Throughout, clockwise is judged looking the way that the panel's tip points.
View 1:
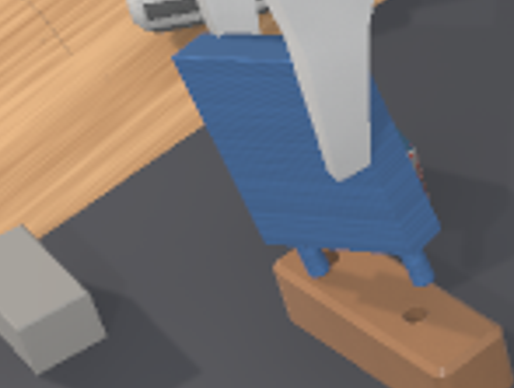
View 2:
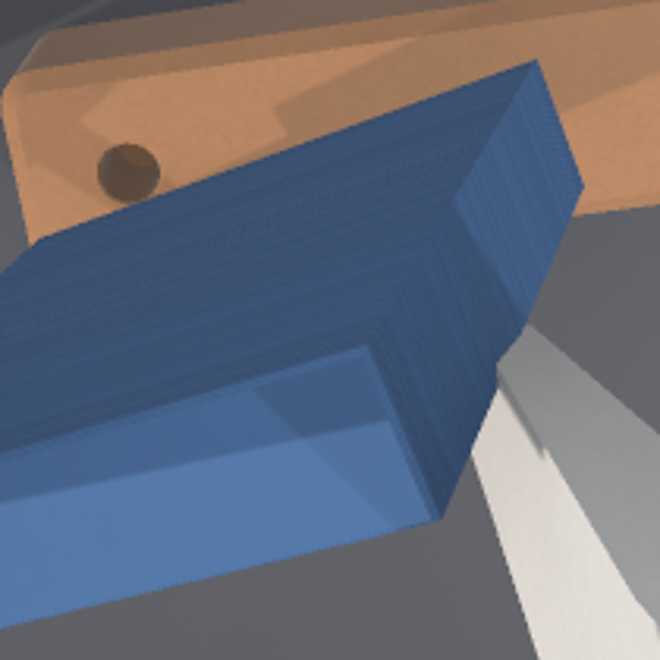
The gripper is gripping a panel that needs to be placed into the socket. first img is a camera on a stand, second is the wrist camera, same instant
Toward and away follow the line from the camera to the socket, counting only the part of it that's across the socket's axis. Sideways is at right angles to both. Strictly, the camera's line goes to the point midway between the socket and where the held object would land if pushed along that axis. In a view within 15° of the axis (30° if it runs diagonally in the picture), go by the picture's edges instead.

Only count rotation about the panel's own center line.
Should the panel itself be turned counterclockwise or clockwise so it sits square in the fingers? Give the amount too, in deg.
25 degrees clockwise
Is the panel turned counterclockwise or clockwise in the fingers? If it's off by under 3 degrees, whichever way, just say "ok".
Counterclockwise
